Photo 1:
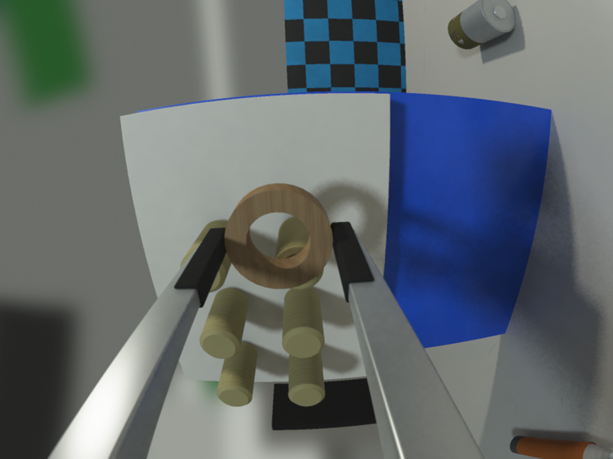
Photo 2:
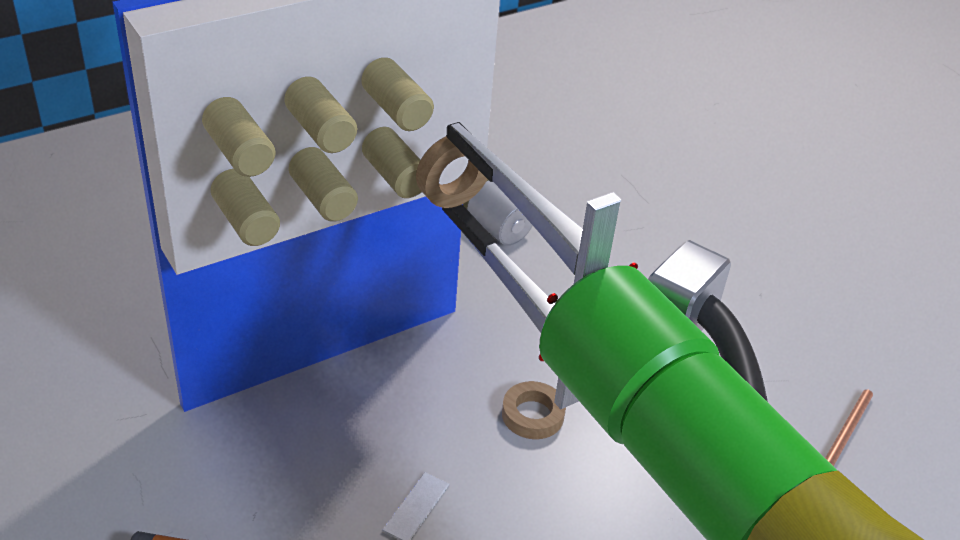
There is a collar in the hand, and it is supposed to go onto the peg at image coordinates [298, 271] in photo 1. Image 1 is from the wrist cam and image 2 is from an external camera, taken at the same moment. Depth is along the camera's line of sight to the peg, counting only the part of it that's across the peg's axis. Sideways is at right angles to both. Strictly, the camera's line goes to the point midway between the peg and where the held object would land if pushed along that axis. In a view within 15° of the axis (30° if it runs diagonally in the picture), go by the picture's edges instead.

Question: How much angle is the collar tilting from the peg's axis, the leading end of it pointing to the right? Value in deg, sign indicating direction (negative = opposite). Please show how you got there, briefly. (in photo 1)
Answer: Leading end at (279, 232)
10 mm back along its center line: (278, 243)
If it were straight, that would be at (278, 243)
The difference has a component of 0.0 px to the left
At about 2.92 px/mm, that's 0.0 / 2.92 = 0.0 mm
Its rear end leans asin(0.0 / 10) = 0° that way
Answer: 0

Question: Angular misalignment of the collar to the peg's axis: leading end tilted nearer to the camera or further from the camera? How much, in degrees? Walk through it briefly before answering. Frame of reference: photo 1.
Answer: If it were straight, the collar would be seen about 23° from end-on
It's seen about 23° from end-on
Its rear end leans 23 - 23 = 0°
Answer: 0°

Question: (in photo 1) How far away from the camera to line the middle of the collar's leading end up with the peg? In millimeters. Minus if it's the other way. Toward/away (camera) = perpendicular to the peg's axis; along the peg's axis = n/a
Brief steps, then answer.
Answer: Photo 1: leading end at (279, 232), peg at (298, 271)
Photo 2: leading end at (448, 165), peg at (414, 183)
Let g be the gap along the axis, d the offset away from photo 1's camera, and s the offset to the right in photo 1
s ≈ -8.0 mm
In photo 1 it looks -14.8 mm out along the axis: 0.5 g + 0.87 d + 0.05 s = -14.8
In photo 2 it looks 4.4 mm out along the axis: 0.72 g - 0.43 d + 0.53 s = 4.4
Solving: g = 1.6 mm, d = -17.5 mm
Answer: 17.5

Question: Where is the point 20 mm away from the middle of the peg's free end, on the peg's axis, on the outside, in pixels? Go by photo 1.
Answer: (299, 300)

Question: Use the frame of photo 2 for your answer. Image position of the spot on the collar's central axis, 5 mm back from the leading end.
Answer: (454, 170)

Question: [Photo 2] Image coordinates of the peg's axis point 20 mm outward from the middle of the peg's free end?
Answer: (435, 206)

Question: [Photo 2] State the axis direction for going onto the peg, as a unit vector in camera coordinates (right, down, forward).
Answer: [-0.52, -0.59, 0.62]

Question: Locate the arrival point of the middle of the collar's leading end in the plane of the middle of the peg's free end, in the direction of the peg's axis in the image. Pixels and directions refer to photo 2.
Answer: (447, 163)

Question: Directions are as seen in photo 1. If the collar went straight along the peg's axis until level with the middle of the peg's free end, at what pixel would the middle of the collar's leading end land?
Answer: (279, 230)
